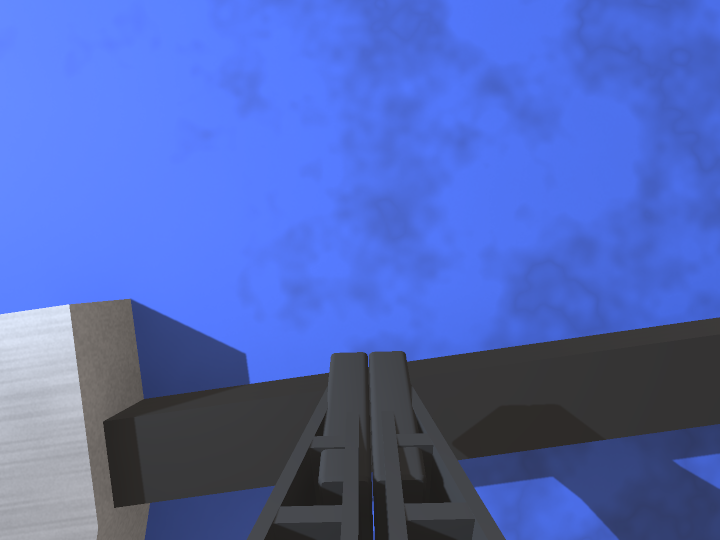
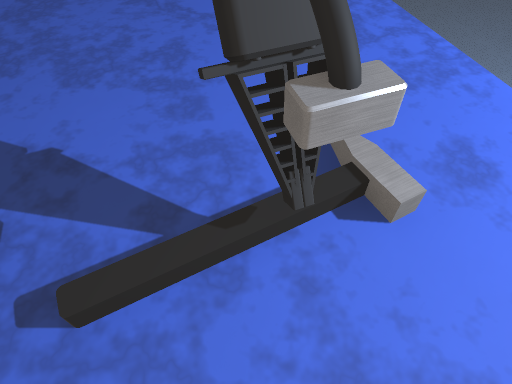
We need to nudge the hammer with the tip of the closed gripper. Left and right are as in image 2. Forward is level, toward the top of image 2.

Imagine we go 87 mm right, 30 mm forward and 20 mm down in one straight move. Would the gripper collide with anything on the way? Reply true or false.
true
